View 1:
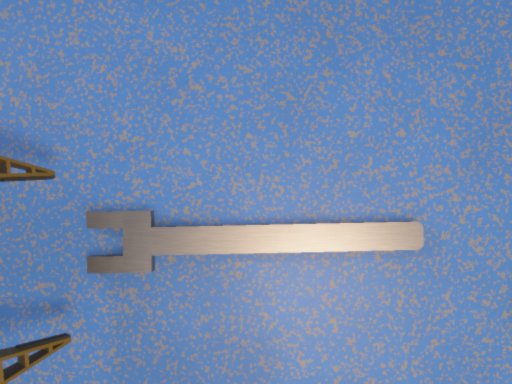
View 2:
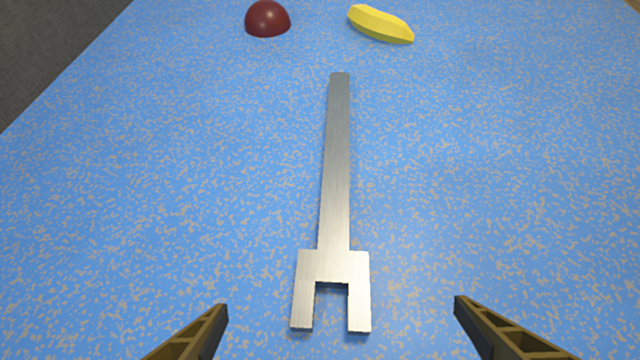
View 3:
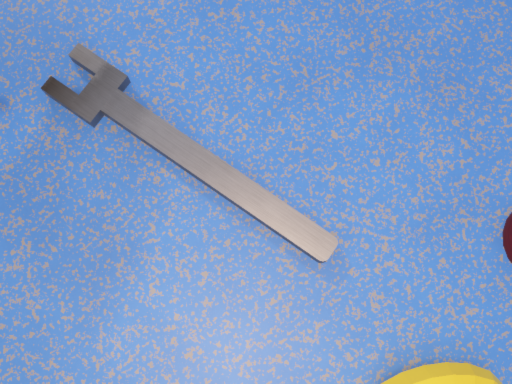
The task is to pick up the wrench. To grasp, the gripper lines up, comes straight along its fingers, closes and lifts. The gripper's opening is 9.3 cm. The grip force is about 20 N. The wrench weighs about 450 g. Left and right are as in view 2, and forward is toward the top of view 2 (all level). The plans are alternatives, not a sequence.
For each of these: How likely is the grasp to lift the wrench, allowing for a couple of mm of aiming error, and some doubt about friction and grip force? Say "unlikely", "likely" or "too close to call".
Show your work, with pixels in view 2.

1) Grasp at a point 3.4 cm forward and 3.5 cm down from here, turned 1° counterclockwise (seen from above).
Open fingertips: [254, 267] and [417, 258]
Their height above the table: 1.9 cm
Way in: clear.
Between the pads: nothing. They close 0.5 cm to the side of it.
Answer: unlikely

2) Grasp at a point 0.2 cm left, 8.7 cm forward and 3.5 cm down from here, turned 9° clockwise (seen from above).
Open fingertips: [264, 182] and [401, 194]
Their height above the table: 1.8 cm
Way in: clear.
Between the pads: nothing. They close 0.5 cm to the side of it.
Answer: unlikely
